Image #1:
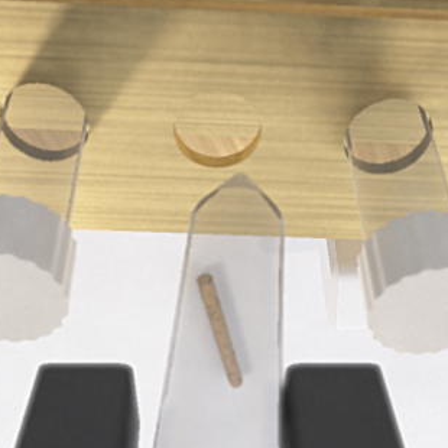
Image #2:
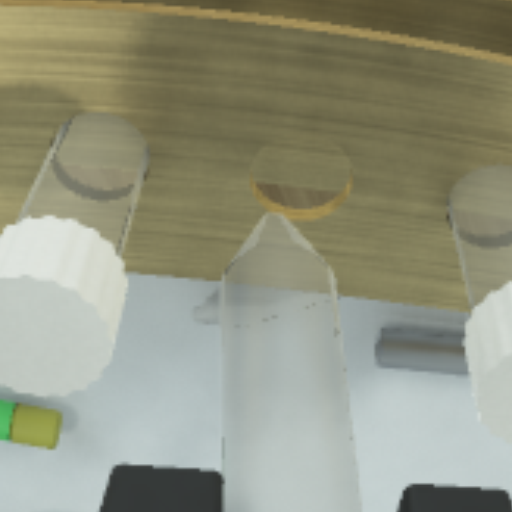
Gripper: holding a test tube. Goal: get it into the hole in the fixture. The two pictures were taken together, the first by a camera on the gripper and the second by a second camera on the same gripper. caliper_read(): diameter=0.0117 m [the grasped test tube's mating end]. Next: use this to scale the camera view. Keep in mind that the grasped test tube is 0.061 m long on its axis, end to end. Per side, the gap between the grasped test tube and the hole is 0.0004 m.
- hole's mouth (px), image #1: [217, 131]
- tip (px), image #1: [240, 182]
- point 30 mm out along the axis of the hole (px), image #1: [219, 283]
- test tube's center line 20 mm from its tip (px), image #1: [232, 277]
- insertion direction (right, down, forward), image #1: [0.00, -0.79, 0.61]
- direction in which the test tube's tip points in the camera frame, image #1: [0.07, -0.71, 0.70]
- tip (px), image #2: [273, 222]
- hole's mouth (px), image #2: [301, 177]
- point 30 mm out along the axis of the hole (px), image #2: [299, 338]
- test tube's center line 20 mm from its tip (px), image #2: [282, 357]
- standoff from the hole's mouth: 0.0110 m
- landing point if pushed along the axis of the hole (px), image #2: [276, 173]
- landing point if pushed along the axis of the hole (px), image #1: [238, 133]

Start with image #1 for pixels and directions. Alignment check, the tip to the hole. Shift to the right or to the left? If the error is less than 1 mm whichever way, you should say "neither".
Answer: left

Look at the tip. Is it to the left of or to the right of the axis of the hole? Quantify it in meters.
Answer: 0.0030 m right

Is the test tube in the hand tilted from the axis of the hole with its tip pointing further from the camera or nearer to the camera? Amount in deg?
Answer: 6 degrees further

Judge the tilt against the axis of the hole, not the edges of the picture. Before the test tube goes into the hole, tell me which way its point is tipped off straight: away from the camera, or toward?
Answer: Away

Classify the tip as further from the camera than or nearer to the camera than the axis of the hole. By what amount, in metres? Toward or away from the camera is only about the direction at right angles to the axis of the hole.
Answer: 0.0005 m further

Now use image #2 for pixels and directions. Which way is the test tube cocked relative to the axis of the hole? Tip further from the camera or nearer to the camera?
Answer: nearer
